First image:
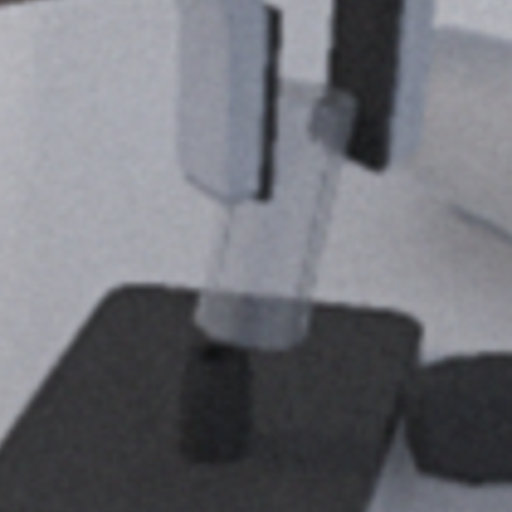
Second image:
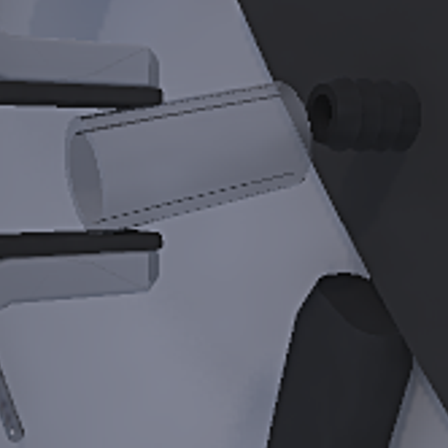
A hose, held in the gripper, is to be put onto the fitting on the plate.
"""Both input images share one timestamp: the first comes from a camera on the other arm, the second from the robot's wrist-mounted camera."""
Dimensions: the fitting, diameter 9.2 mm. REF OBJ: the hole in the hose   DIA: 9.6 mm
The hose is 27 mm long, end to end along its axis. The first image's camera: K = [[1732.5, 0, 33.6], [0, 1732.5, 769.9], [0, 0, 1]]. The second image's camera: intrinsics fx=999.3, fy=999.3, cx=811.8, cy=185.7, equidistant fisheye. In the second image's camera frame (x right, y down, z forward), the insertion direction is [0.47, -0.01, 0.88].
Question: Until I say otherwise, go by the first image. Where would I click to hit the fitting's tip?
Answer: (217, 354)

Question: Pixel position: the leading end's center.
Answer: (249, 330)

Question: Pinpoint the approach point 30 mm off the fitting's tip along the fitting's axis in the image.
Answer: (226, 97)

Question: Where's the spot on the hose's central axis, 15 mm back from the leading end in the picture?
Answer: (276, 201)

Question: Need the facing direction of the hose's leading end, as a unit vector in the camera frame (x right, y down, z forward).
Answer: [-0.13, 0.82, 0.56]

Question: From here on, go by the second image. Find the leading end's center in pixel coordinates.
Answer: (285, 134)

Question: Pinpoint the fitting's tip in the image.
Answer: (321, 113)

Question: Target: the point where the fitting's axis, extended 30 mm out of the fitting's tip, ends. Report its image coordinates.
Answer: (93, 103)

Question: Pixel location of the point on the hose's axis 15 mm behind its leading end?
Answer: (178, 156)

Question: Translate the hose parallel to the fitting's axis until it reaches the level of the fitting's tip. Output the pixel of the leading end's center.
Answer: (309, 134)

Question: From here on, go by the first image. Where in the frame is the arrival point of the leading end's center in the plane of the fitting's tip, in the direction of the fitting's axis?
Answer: (248, 358)

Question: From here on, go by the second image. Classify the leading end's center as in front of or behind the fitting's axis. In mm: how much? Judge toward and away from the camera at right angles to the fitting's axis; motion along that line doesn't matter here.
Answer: behind, 2.5 mm

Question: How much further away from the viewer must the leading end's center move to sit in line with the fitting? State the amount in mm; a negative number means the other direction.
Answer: -2.5

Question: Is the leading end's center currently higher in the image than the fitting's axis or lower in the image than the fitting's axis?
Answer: lower

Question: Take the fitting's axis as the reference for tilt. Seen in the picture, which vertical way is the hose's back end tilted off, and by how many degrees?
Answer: Down, 11°

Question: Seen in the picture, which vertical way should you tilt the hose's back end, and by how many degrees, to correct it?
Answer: Up, 11°
